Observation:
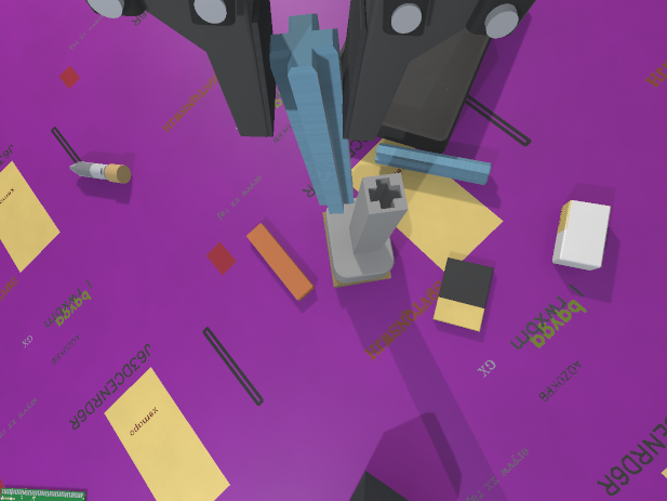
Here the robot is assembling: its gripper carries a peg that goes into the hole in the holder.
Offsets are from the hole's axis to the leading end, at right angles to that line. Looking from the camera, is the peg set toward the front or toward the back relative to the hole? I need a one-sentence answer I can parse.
It is set toward the front.
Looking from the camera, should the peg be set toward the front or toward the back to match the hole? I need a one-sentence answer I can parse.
It should be set toward the back.
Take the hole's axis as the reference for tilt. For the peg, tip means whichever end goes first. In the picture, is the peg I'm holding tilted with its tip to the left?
No
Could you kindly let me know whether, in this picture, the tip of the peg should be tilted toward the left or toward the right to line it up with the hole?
The tip should be tilted toward the left.
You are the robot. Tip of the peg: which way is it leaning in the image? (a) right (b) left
a
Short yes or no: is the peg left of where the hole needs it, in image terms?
Yes
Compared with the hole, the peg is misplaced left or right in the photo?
Left
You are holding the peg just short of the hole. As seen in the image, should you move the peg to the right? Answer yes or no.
Yes
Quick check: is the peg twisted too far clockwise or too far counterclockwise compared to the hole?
clockwise
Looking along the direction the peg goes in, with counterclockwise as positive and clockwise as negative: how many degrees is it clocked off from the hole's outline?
-8°
